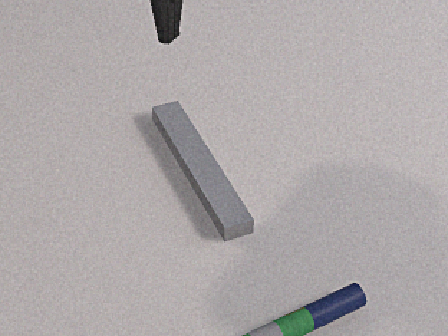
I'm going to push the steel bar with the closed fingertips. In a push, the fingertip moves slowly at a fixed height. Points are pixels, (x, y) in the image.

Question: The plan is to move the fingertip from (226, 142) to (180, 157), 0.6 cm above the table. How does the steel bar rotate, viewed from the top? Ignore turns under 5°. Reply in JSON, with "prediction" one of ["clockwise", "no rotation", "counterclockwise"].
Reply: {"prediction": "counterclockwise"}

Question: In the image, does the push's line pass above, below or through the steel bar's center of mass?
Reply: Above it

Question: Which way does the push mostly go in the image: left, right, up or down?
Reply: left
